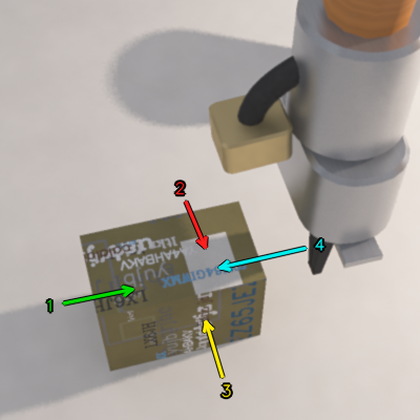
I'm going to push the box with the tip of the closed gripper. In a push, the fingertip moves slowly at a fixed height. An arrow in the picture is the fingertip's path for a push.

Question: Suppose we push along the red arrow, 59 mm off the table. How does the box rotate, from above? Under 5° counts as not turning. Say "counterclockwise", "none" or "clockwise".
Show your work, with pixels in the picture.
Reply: The push goes from (186, 202) to (205, 246).
In the picture, it goes mostly down.
The center of mass is at (173, 287). Projected to the push's height, it's at (172, 271).
The push's line passes right of the center of mass.
Pushing down, right of the center of mass, turns it clockwise.
Answer: clockwise
